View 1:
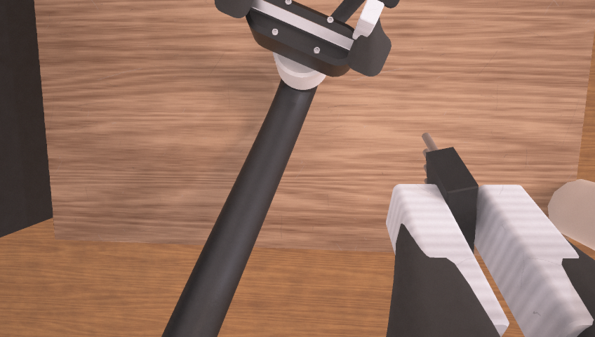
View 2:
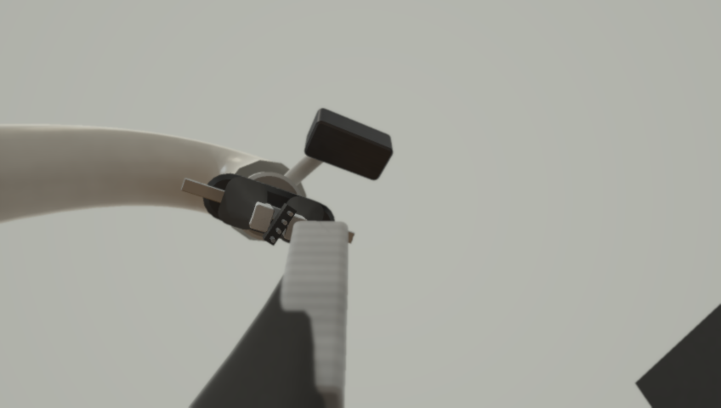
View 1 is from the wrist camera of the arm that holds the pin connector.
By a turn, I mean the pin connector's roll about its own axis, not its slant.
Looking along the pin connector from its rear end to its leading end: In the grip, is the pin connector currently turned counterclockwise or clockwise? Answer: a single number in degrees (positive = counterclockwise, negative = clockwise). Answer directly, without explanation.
15

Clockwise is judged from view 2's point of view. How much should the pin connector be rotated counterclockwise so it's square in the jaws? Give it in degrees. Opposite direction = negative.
15

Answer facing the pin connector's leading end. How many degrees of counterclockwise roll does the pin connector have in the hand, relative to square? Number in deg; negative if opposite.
-15

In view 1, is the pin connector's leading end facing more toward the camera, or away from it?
away
